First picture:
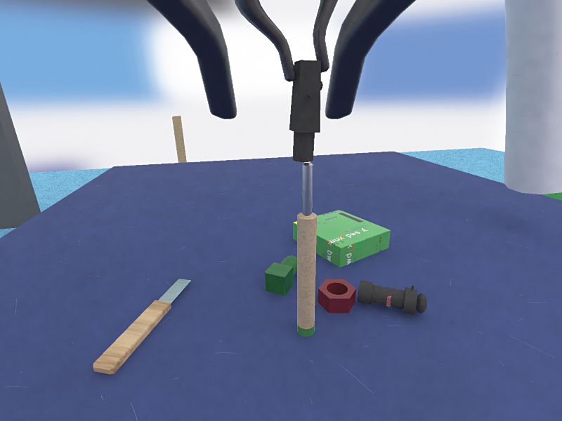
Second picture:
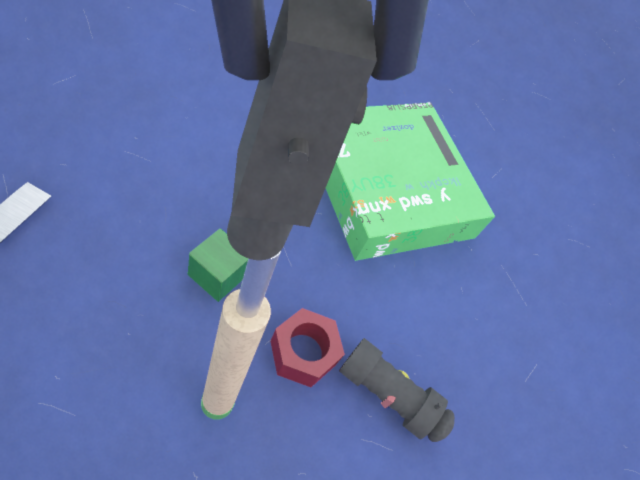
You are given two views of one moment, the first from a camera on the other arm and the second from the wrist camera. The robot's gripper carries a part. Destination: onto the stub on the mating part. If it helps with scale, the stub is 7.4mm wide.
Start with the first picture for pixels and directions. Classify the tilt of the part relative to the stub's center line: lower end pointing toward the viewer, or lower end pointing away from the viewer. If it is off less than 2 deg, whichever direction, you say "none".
none
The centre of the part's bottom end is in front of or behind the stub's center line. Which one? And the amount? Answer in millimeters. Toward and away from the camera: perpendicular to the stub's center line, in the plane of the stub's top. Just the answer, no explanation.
In front, 0.3 mm
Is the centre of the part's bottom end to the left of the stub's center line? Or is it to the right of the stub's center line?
Left
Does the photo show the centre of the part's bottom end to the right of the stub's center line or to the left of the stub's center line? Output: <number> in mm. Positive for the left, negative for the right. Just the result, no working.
+3.3
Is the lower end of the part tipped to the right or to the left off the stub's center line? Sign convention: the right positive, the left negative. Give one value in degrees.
-2
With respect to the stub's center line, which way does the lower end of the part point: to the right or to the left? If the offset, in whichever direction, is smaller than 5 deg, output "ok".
ok
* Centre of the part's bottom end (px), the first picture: (302, 160)
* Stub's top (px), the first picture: (307, 162)
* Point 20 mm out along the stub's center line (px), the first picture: (307, 133)
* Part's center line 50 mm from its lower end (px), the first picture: (306, 84)
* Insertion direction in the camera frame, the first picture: [0.02, 0.94, 0.35]
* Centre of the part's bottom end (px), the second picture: (256, 234)
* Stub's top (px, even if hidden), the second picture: (268, 242)
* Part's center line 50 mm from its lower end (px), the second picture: (308, 85)
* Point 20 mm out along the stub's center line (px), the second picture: (283, 195)
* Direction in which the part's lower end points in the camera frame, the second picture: [-0.28, 0.50, 0.82]
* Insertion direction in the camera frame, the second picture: [-0.24, 0.52, 0.82]
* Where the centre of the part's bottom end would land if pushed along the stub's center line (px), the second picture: (255, 238)
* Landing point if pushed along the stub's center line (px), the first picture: (302, 162)
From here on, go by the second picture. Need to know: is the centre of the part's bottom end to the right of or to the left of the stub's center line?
Left
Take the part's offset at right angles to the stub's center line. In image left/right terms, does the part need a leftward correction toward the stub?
No
